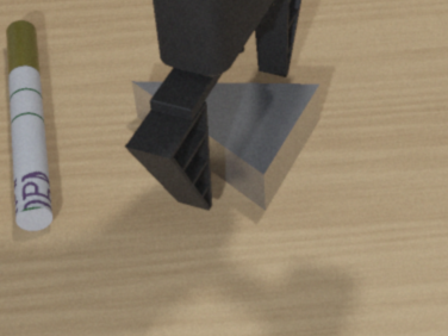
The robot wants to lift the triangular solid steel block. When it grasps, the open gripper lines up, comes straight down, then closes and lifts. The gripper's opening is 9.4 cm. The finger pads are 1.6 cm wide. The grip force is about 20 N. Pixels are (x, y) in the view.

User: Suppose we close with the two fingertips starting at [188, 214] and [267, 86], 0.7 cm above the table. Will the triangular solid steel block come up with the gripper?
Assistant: Yes.
